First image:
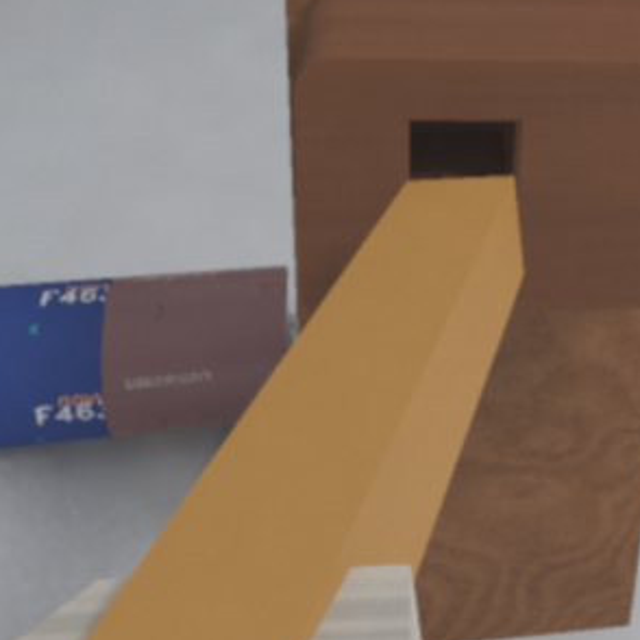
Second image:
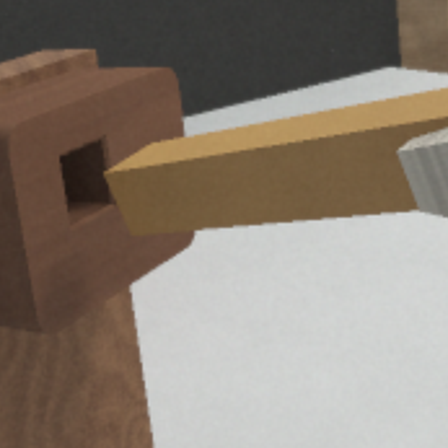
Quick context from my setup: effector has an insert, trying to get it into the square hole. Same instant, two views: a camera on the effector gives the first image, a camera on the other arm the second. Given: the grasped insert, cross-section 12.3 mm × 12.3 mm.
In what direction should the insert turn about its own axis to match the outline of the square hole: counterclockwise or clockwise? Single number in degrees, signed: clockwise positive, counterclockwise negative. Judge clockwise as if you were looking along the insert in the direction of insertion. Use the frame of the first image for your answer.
+9
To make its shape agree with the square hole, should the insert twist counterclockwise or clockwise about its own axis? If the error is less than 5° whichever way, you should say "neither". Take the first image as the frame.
Clockwise
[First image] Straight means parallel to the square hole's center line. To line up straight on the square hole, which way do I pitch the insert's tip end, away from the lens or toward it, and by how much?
Toward the lens, 14°
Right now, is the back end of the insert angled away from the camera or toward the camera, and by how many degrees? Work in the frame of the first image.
Toward the camera, 14 degrees
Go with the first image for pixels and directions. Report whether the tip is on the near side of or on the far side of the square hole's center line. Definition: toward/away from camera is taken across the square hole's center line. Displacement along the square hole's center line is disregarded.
Far side
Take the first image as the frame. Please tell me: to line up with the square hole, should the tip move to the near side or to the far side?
Near side
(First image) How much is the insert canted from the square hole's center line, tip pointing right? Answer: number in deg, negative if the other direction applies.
+13
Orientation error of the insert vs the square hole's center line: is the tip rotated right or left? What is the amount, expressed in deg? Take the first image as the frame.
Right, 13°
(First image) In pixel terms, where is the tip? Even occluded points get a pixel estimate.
(466, 226)
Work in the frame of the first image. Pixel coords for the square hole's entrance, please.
(462, 167)
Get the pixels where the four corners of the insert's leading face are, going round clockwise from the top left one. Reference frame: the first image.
(408, 180), (514, 174), (524, 272), (420, 277)
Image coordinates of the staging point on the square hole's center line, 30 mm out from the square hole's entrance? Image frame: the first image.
(471, 326)
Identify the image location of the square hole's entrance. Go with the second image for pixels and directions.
(88, 181)
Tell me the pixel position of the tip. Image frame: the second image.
(140, 189)
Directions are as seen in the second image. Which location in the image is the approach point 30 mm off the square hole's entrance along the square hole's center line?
(230, 189)
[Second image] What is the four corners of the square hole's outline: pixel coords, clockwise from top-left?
(61, 157), (104, 139), (114, 204), (72, 226)
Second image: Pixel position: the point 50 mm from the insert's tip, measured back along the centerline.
(356, 159)
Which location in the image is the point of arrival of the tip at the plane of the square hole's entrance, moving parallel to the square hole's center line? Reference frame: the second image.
(90, 186)
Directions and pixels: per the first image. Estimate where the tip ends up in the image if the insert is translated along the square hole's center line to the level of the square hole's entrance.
(463, 174)
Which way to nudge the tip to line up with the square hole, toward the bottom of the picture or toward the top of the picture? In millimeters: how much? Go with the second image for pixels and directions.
Up, 1 mm
